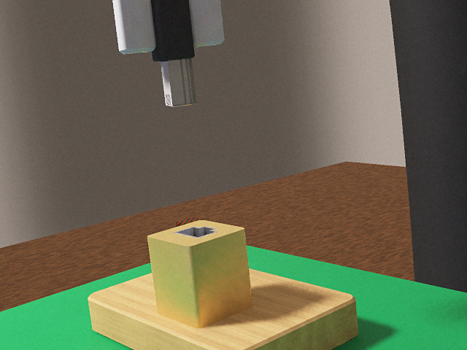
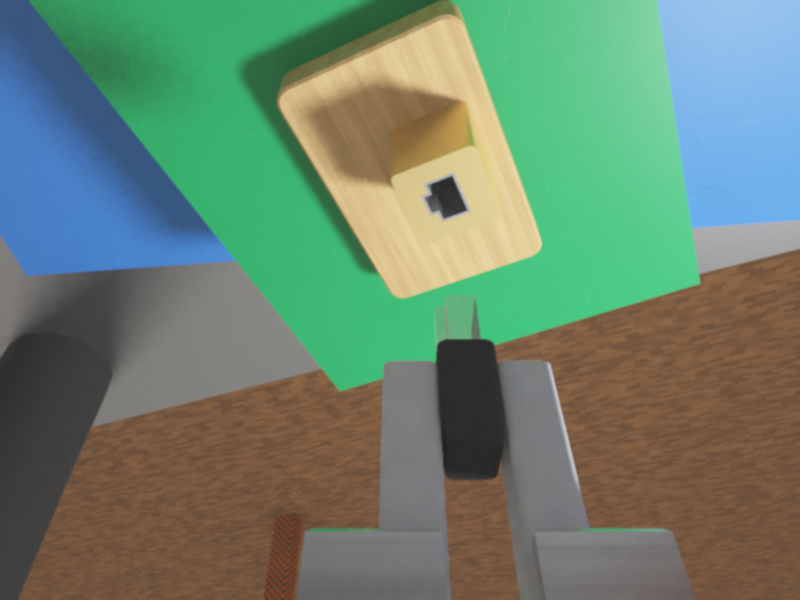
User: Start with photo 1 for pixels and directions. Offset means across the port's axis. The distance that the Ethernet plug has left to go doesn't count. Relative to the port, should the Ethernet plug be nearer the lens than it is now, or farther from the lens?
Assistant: Nearer
